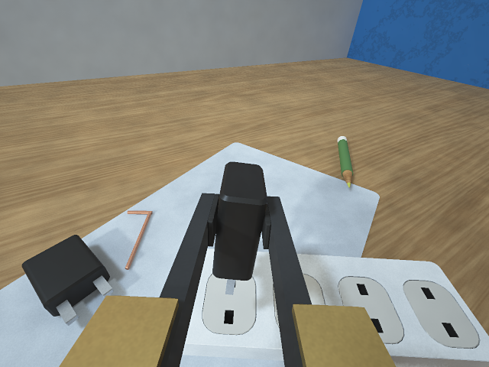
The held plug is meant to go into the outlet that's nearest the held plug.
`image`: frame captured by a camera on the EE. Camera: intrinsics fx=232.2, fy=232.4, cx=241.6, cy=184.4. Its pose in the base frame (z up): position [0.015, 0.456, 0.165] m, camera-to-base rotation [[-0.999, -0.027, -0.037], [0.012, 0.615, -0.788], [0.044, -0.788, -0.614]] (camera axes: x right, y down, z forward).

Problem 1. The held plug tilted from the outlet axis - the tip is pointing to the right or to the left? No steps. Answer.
Left
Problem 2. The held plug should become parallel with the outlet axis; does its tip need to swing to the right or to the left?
Right
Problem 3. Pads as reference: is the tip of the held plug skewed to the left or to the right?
Left
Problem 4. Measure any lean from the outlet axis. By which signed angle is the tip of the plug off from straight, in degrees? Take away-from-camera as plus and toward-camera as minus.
-9.6°
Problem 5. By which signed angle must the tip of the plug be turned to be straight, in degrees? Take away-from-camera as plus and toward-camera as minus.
+9.6°
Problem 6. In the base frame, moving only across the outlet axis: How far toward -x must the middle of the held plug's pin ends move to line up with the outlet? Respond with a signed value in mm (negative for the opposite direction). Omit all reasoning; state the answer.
0.3
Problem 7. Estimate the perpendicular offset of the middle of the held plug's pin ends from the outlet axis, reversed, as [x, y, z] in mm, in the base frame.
[-0.3, 0.7, 0.0]
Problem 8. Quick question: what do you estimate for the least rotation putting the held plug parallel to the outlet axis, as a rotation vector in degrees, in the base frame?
[-10, 5, 0]
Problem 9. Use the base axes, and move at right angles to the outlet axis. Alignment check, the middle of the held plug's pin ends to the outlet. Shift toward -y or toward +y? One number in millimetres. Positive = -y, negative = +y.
-0.7
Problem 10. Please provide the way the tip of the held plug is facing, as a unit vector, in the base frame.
[0.08, 0.17, -0.98]
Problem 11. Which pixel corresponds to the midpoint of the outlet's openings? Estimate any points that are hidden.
[230, 298]
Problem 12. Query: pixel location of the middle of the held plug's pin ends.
[230, 272]
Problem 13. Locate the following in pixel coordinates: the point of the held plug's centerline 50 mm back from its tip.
[241, 196]
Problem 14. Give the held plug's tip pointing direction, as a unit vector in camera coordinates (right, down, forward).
[-0.12, 0.87, 0.47]
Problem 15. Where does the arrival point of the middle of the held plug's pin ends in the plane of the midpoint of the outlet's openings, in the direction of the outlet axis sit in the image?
[230, 297]
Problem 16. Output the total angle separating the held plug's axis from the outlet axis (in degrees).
10.7 degrees
